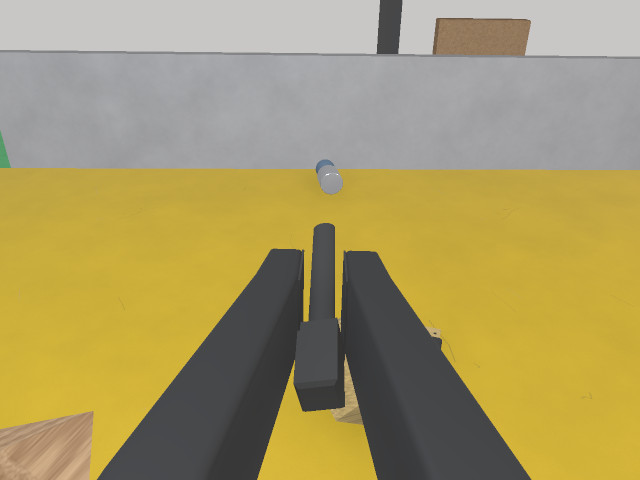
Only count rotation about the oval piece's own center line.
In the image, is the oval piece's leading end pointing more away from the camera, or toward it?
away

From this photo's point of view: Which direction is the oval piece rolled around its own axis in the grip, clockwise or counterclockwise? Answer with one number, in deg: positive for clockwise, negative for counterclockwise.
-12
